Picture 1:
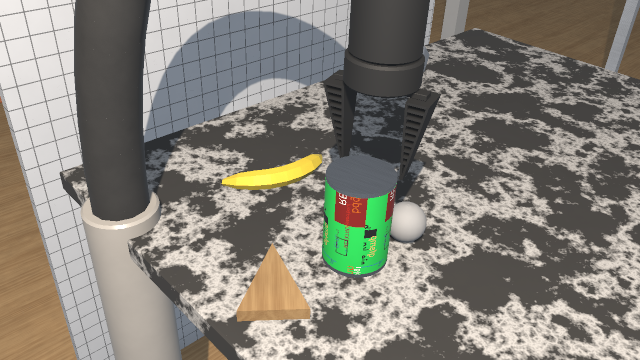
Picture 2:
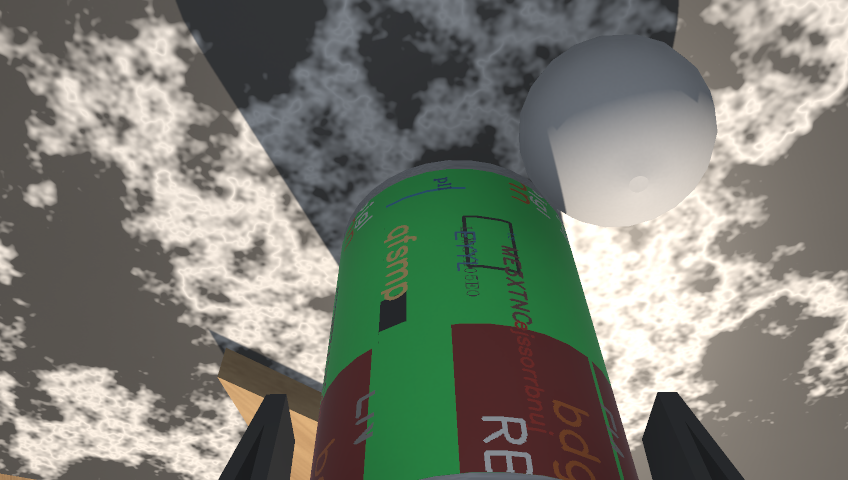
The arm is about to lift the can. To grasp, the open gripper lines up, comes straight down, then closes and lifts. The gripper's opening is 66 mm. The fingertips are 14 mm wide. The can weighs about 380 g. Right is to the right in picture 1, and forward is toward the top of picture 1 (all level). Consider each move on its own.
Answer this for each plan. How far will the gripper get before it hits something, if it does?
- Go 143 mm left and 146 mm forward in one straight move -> All the way
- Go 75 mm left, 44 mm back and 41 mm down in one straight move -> About 7 mm
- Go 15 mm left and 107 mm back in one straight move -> About 13 mm
